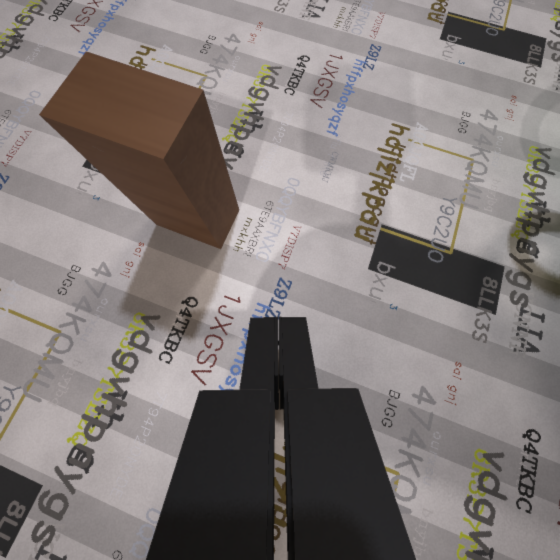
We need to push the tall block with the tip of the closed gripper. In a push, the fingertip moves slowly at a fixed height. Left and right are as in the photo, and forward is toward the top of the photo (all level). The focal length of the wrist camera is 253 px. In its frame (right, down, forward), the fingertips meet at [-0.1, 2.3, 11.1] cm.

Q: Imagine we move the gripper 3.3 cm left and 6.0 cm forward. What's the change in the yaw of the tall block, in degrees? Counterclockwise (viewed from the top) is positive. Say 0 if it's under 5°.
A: 26

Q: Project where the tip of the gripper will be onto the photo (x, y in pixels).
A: [211, 208]
